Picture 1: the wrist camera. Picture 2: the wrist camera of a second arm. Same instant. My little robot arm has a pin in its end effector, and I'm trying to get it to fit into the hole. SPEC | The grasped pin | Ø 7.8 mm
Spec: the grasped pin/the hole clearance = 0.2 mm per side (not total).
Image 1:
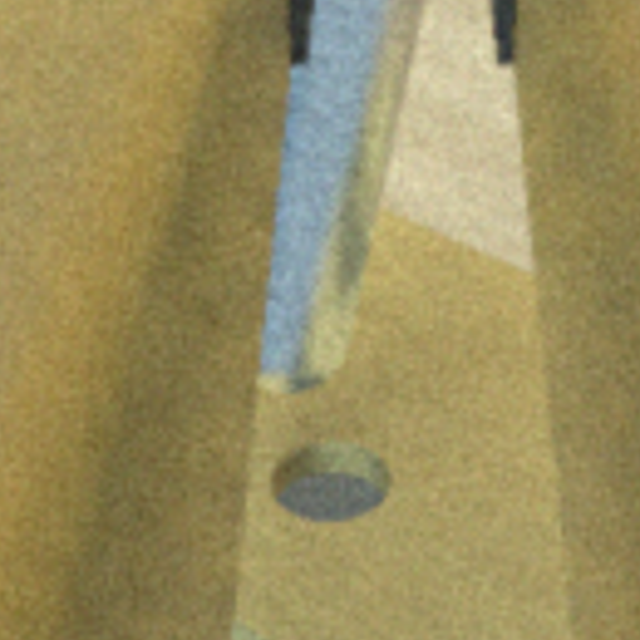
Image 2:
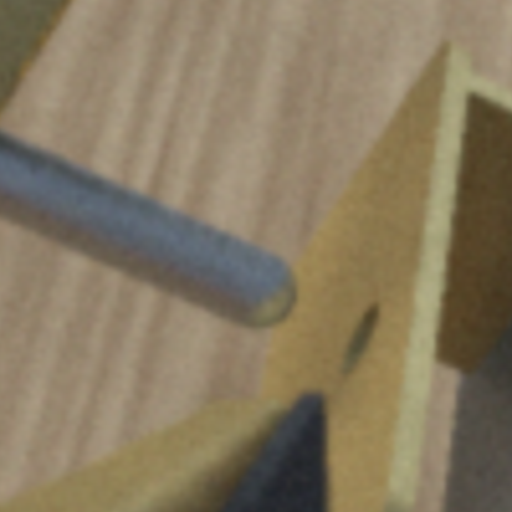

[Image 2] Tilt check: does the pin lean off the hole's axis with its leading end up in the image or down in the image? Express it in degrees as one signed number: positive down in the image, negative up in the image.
0

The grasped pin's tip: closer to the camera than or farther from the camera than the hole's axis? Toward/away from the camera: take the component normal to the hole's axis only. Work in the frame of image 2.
closer

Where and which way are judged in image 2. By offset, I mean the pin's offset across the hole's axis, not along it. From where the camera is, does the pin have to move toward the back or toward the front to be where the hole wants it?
back

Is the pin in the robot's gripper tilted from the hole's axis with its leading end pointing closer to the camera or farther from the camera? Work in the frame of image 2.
closer

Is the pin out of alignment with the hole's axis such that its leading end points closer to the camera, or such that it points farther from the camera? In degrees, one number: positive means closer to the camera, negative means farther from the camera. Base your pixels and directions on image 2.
12

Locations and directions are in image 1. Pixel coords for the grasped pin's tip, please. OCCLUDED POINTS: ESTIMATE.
(279, 379)

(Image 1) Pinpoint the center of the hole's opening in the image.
(330, 480)

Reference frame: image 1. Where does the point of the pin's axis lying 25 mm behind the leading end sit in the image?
(352, 39)

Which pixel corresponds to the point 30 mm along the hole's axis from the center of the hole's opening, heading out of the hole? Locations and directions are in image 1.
(325, 72)

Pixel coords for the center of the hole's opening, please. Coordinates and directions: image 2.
(360, 339)

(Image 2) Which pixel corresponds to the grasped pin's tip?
(293, 306)

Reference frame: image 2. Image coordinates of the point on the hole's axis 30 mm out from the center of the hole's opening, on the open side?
(73, 210)

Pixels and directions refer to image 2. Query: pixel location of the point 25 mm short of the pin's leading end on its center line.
(48, 195)

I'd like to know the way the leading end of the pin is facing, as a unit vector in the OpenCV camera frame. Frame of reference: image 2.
[0.89, 0.41, 0.17]

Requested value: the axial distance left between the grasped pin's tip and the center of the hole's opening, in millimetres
8 mm

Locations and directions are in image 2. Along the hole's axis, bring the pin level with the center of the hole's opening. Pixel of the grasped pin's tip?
(368, 340)

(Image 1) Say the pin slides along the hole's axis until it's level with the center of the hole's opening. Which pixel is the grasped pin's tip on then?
(281, 482)

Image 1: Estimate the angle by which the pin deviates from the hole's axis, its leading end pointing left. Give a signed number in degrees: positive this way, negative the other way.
11

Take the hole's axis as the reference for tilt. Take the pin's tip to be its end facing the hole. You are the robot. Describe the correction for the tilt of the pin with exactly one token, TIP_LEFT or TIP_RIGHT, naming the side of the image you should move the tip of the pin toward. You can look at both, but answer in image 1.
TIP_RIGHT
